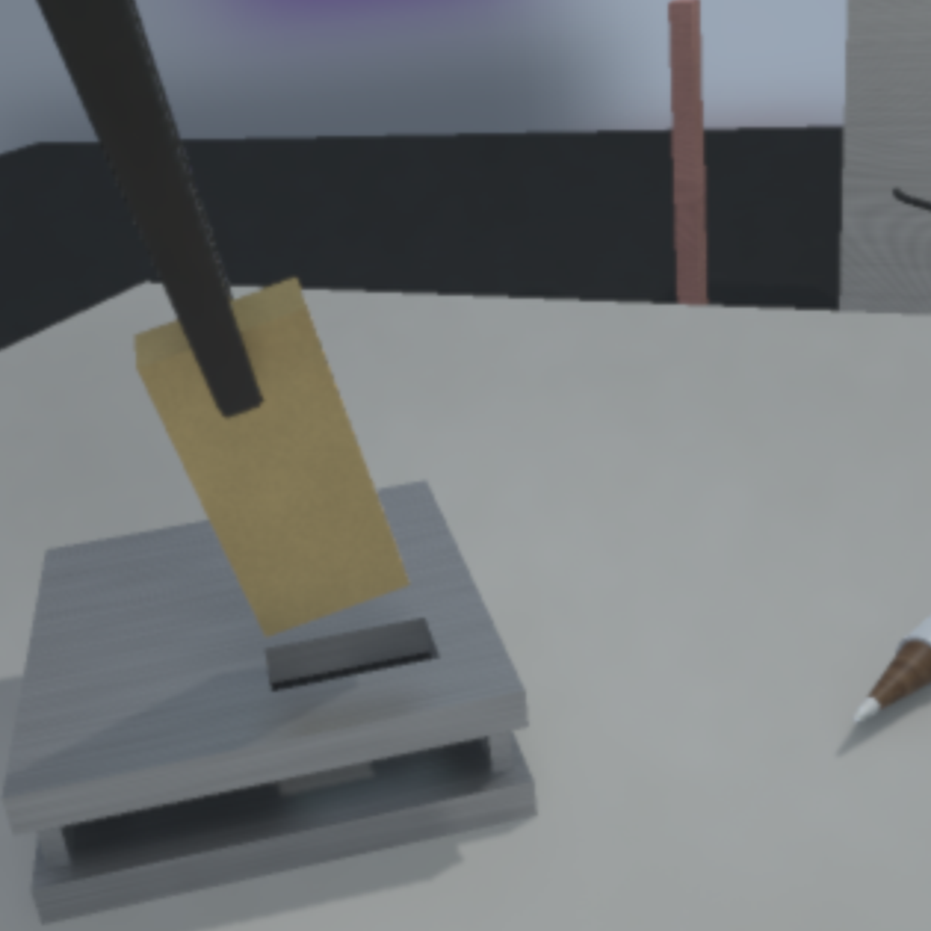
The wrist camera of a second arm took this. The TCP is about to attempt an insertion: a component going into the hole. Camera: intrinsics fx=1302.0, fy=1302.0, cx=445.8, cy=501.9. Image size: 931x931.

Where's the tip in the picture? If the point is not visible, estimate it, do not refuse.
(333, 591)

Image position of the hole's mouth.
(350, 653)

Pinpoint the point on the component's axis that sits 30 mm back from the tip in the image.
(259, 418)

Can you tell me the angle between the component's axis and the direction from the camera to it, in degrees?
52°

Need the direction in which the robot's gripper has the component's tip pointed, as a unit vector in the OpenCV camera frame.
[0.26, 0.77, 0.59]

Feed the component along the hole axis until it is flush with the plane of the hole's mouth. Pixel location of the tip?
(343, 654)

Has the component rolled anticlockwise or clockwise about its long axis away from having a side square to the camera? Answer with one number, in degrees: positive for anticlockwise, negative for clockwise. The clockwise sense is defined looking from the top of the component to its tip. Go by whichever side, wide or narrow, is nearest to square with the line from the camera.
-5

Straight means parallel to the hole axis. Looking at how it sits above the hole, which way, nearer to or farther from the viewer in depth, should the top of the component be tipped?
Away from the viewer

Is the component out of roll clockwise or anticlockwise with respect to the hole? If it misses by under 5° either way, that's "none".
none
